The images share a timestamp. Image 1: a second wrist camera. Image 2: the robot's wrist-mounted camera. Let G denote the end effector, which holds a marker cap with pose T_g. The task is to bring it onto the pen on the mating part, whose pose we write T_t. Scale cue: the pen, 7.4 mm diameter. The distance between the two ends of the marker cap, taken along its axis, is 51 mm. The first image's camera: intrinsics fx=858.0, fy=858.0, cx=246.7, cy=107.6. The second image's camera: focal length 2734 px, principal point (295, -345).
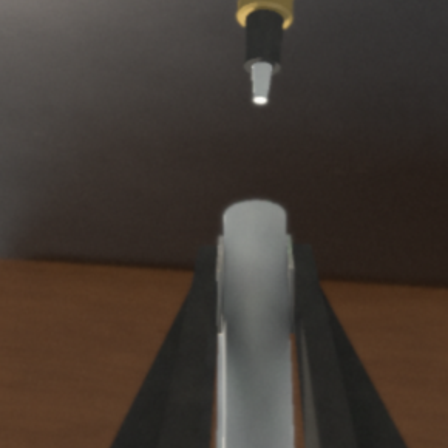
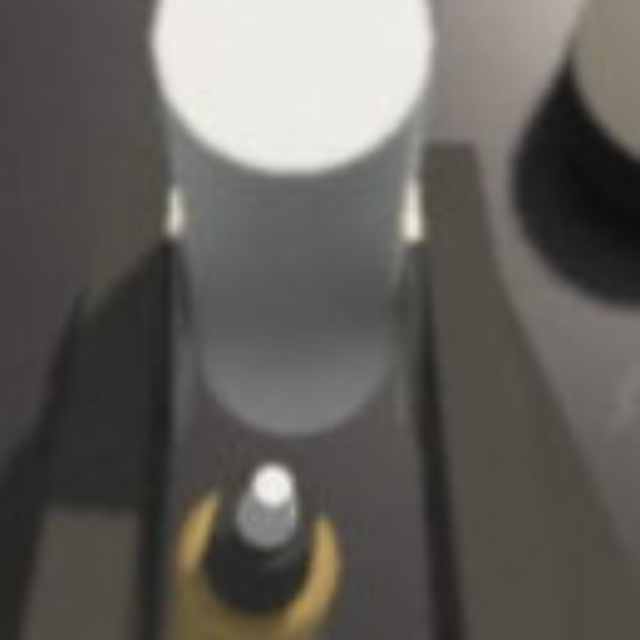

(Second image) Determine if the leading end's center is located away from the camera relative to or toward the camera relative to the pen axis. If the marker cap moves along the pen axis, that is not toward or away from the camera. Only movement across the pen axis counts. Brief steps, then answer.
The second image: leading end at (293, 338), pen at (272, 485)
The first image: leading end at (254, 213), pen at (260, 100)
Let g be the gap along the axis, d the offset away from the second image's camera, and s the offset to the right in the second image
s ≈ -0.5 mm
In the second image it looks 7.8 mm out along the axis: 0.28 g + 0.96 d = 7.8
In the first image it looks 19.4 mm out along the axis: 0.89 g + 0.46 d - 0.08 s = 19.4
Solving: g = 20.7 mm, d = 2.1 mm
Answer: Away
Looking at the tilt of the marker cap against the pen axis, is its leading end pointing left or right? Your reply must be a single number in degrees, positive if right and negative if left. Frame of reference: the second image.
2
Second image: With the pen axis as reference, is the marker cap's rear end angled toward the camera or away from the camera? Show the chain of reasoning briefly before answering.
If it were straight, the marker cap would be seen about 19° from end-on
It's seen about 13° from end-on
Its rear end leans 19 - 13 = 6° toward the camera, so its leading end points away from the camera
Answer: Toward
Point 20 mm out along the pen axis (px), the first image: (254, 204)
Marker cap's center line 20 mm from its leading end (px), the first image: (256, 327)
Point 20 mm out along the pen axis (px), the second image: (294, 381)
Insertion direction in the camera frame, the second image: [-0.06, 0.54, 0.84]
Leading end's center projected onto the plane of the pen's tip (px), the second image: (271, 449)
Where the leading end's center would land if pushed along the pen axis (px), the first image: (260, 105)
